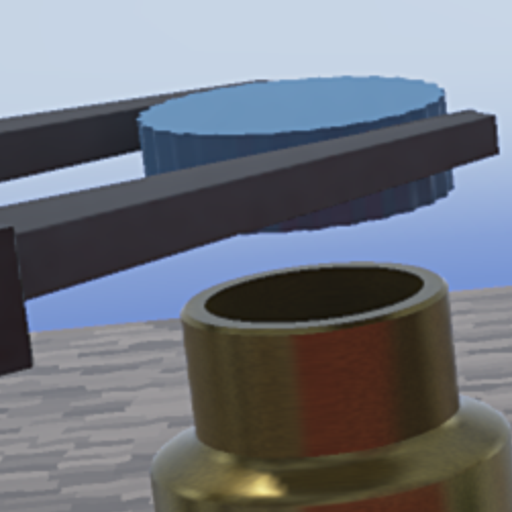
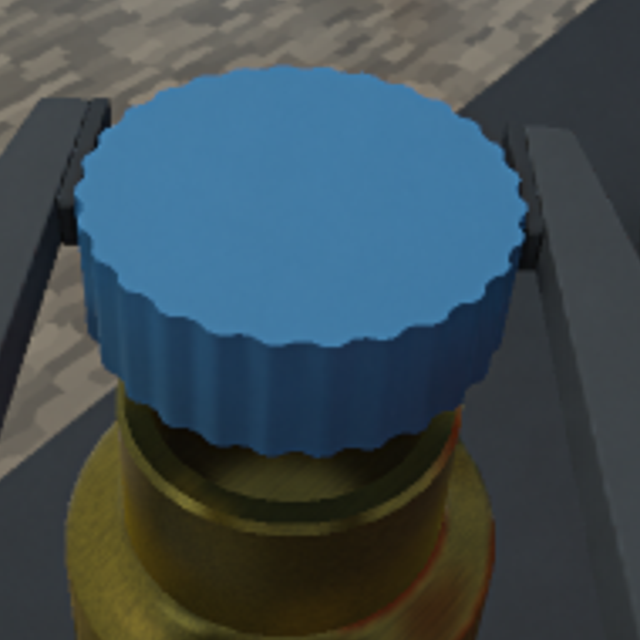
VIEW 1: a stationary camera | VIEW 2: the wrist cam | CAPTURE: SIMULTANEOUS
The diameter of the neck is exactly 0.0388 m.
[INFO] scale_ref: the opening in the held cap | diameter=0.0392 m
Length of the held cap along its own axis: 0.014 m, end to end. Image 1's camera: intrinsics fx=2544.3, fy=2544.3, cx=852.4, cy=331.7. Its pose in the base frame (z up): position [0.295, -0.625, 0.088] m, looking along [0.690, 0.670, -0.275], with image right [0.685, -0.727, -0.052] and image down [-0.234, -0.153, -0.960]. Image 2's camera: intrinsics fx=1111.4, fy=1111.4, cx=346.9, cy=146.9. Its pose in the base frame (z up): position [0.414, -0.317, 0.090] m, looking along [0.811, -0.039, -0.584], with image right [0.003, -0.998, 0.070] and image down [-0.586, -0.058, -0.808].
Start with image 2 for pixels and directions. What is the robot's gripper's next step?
It's lined up and straight, so slide it straight on.
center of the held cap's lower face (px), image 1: (303, 198)
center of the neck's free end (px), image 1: (315, 293)
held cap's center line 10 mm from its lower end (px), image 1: (296, 130)
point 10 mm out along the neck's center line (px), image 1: (307, 227)
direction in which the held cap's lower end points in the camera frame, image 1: [0.05, 0.96, 0.28]
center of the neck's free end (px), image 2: (291, 381)
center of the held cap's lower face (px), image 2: (297, 288)
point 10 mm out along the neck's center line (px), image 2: (295, 317)
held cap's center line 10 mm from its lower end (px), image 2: (301, 215)
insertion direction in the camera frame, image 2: [-0.07, 0.81, 0.58]
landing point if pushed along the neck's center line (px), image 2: (291, 382)
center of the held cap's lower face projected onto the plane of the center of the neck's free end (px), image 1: (314, 293)
